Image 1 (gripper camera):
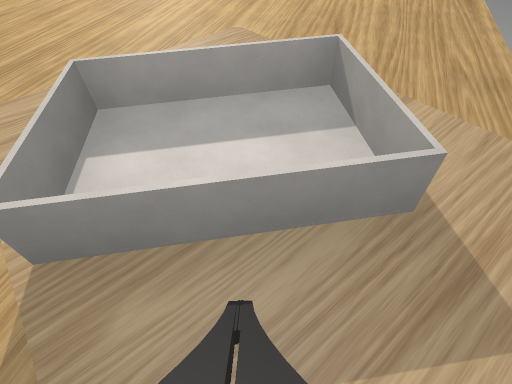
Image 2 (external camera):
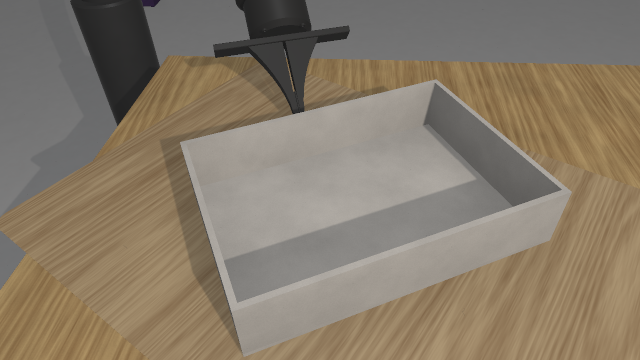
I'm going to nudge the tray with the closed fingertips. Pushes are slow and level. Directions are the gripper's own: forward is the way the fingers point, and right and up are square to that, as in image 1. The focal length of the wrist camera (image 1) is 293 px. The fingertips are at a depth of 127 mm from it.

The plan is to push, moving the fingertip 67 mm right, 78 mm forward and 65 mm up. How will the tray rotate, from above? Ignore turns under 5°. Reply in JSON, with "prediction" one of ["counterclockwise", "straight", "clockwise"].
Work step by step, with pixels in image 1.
The push goes from (240, 306) to (343, 148).
In image 1, it goes mostly up.
The center of mass is at (220, 135).
The push's line passes right of the center of mass.
Pushing up, right of the center of mass, turns it counterclockwise.
Answer: {"prediction": "counterclockwise"}

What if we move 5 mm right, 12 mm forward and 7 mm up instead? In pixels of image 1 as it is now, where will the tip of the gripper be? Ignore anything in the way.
(252, 278)

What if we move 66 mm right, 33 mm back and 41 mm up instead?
(449, 229)
